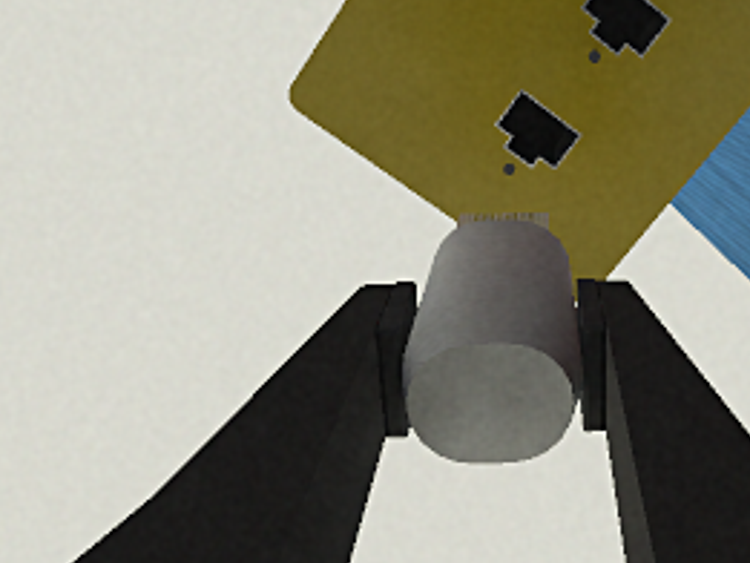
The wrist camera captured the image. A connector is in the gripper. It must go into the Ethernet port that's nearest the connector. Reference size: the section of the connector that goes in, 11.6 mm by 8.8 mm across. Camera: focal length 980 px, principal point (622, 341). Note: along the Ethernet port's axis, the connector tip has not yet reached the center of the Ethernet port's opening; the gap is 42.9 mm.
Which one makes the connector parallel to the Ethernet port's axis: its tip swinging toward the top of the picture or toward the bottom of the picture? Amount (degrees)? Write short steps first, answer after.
Tip at (505, 236)
50 mm back along its center line: (491, 397)
If it were straight, that would be at (472, 431)
The difference has a component of 32.2 px toward the top of the picture
At about 10.01 px/mm, that's 32.2 / 10.01 = 3.2 mm
Its rear end leans asin(3.2 / 50) = 4° that way, so its tip points toward the bottom of the picture
=> 4° up
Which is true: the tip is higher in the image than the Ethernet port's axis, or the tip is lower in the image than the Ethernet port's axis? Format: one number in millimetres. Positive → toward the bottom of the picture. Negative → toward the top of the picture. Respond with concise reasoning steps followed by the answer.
Tip at (505, 236), Ethernet port at (538, 130)
Gap along the axis ≈ 42.9 mm
Pushed straight in, it lands at (519, 152)
Its miss has a component of 22.0 px toward the bottom of the picture
Scale that way ≈ 5.76 px/mm
Offset = 22.0 / 5.76 = 3.8 mm
=> 3.8
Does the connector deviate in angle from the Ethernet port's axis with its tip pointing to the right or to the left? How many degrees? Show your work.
Tip at (505, 236)
50 mm back along its center line: (491, 397)
If it were straight, that would be at (472, 431)
The difference has a component of 21.1 px to the right
At about 11.58 px/mm, that's 21.1 / 11.58 = 1.8 mm
Its rear end leans asin(1.8 / 50) = 2° that way, so its tip points to the left
=> 2° left
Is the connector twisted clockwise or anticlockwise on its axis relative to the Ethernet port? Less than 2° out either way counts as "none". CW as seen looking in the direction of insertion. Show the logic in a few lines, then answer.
Across its tip, its midline runs from (461, 237) to (548, 236)
Matched to the Ethernet port, that would run from (469, 211) to (540, 261)
So it's rolled about 38° anticlockwise
=> Anticlockwise
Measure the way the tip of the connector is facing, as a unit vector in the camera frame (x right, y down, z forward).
[-0.09, -0.38, 0.92]
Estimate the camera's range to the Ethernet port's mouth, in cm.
17.2 cm
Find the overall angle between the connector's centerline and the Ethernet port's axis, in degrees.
4
